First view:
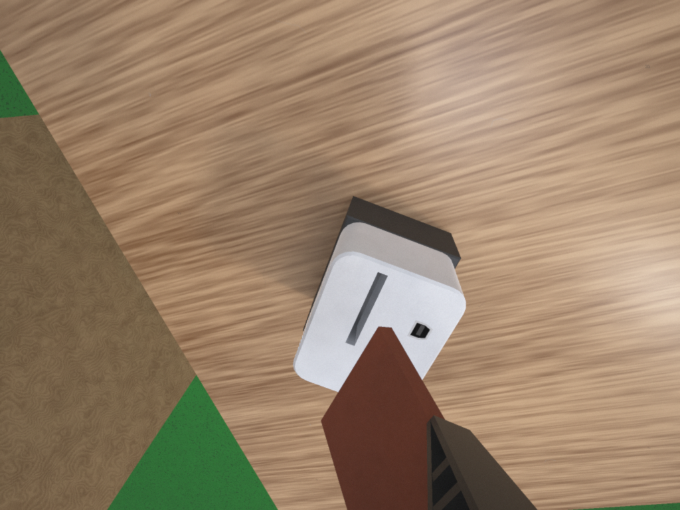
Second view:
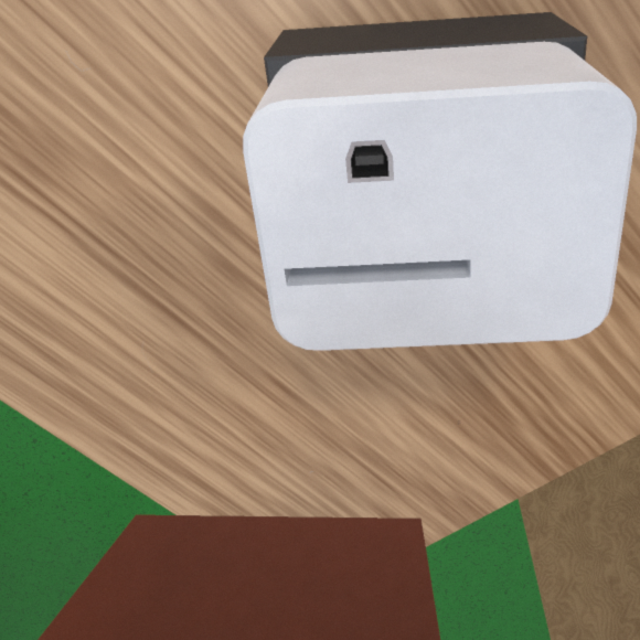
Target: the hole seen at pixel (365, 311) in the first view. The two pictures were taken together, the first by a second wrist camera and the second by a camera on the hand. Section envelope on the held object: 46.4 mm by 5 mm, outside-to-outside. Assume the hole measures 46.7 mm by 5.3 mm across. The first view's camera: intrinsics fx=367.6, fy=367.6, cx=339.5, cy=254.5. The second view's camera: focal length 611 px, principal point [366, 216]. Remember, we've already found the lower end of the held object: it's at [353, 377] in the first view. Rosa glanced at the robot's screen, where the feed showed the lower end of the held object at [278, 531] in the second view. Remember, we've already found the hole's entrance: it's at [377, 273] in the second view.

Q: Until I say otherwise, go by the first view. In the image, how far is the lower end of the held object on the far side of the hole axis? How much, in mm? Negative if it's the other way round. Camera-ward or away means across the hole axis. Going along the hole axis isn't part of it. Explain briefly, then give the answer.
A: The first view: leading end at [353, 377], hole at [365, 311]
The second view: leading end at [278, 531], hole at [377, 273]
Let g be the gap along the axis, d the offset away from the first view's camera, and s the offset to the right in the first view
s ≈ -1.8 mm
In the first view it looks 21.9 mm out along the axis: 0.56 g + 0.83 d + 0.01 s = 21.9
In the second view it looks 41.9 mm out along the axis: 0.54 g - 0.27 d - 0.79 s = 41.9
Solving: g = 65.9 mm, d = -18.1 mm
So: -18.1
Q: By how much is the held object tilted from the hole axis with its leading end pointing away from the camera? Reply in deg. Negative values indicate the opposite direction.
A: -10
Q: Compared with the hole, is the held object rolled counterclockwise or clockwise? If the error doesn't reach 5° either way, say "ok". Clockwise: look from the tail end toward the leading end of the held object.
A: ok
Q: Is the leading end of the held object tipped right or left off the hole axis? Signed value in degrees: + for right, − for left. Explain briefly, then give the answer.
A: Leading end at [353, 377]
30 mm back along its center line: [391, 468]
If it were straight, that would be at [342, 461]
The difference has a component of 49.9 px right
At about 3.84 px/mm, that's 49.9 / 3.84 = 13.0 mm
Its tail end leans asin(13.0 / 30) = 26° that way, so its leading end points left
So: -26
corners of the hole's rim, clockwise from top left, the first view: [377, 271], [387, 275], [354, 346], [345, 342]
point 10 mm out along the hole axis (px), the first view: [364, 322]
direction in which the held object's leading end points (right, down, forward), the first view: [-0.31, -0.57, 0.76]
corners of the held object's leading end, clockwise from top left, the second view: [136, 514], [421, 517], [420, 548], [136, 544]
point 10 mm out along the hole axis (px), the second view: [377, 296]
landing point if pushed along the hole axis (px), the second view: [315, 297]
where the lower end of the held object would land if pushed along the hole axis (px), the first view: [365, 280]
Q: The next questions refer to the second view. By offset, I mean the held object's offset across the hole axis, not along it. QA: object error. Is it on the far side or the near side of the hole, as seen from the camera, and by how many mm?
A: Far side, 8.9 mm
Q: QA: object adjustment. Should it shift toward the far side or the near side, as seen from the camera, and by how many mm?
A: Near side, 8.9 mm
